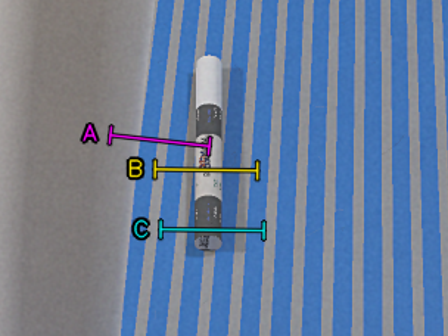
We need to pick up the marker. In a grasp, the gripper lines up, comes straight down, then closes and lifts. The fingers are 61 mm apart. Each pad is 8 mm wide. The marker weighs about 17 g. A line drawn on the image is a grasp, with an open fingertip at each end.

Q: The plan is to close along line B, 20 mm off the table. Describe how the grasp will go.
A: The fingers miss it, and close on air.
